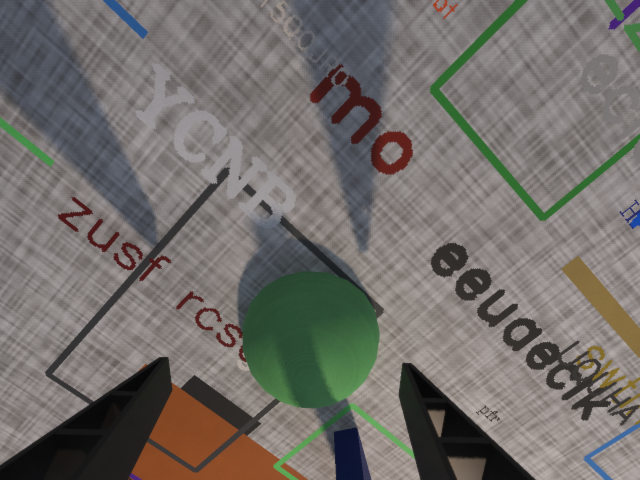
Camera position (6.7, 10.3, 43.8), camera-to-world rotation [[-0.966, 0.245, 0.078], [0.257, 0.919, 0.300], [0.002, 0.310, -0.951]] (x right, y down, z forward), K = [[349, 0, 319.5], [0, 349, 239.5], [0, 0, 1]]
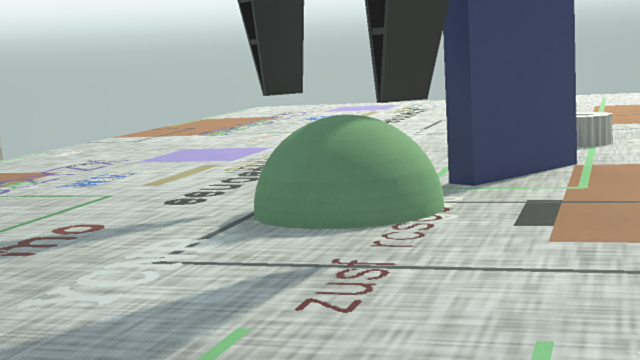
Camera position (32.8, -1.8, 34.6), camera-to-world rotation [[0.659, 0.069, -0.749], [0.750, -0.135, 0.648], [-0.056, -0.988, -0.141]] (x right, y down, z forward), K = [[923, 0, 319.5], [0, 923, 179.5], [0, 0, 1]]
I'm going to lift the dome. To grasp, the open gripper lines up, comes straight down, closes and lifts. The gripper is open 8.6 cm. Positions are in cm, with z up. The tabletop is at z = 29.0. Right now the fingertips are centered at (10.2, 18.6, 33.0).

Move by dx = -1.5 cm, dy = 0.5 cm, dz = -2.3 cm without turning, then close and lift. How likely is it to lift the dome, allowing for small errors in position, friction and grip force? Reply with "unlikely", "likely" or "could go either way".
could go either way

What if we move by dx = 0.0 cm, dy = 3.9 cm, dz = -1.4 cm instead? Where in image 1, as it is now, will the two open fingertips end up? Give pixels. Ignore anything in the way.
(217, 423) and (409, 427)

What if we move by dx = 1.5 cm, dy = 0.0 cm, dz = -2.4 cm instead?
(159, 345) and (354, 350)

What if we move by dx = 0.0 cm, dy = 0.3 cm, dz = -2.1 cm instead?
(192, 347) and (391, 352)
